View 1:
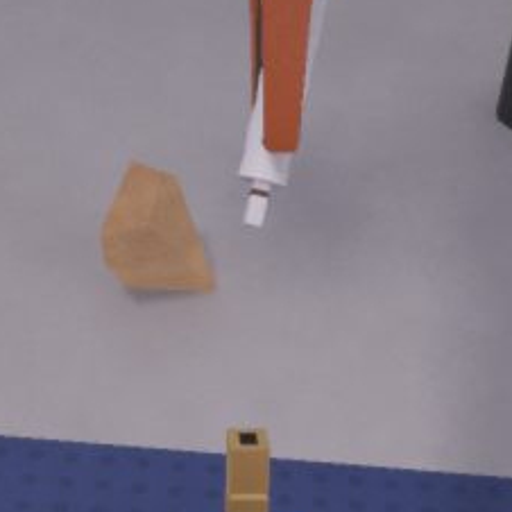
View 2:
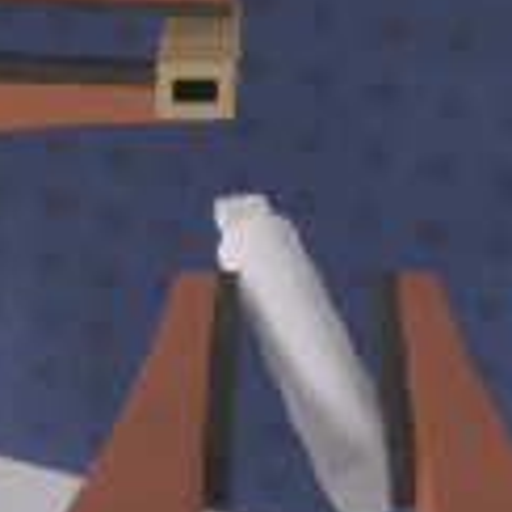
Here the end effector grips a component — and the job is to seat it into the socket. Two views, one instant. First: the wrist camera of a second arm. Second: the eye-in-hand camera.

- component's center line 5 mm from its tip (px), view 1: (259, 190)
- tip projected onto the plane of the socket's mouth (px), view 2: (245, 94)
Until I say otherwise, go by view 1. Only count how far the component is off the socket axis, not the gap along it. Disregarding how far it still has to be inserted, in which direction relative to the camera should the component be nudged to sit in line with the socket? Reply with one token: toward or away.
toward
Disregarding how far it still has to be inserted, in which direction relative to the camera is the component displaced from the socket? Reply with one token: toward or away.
away
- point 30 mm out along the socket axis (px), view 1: (252, 236)
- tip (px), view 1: (251, 225)
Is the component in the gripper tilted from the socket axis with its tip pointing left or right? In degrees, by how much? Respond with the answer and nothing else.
11 deg left
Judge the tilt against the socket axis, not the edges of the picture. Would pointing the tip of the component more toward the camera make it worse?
Yes
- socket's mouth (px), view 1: (248, 438)
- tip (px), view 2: (238, 206)
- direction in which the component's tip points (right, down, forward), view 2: [-0.32, -0.53, 0.78]
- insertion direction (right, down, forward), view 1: [-0.03, 0.90, 0.43]
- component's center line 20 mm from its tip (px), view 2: (306, 346)
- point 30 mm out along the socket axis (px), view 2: (181, 202)
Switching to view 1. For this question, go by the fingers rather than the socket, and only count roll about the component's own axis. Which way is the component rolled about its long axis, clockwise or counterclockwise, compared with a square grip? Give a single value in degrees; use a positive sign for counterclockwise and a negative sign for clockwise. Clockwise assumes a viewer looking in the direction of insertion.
-2
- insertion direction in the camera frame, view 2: [-0.04, -0.34, 0.94]
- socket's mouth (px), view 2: (195, 91)
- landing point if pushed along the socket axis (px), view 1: (247, 425)
